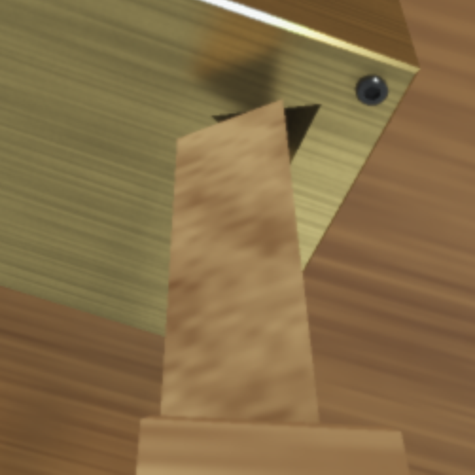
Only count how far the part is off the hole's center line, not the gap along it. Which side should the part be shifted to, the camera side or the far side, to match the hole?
The far side, 4.3 mm.

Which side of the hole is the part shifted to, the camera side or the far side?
The camera side, 4.3 mm.

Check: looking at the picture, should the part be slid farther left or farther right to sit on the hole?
Farther right

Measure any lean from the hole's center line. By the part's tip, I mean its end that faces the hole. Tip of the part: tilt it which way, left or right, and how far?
4° to the right

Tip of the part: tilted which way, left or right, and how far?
4° to the left

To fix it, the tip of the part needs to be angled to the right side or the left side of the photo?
It needs to be angled to the right side.

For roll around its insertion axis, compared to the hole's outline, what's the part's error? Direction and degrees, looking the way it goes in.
Counterclockwise 16°

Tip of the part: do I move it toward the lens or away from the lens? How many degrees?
Away from the lens, 5°
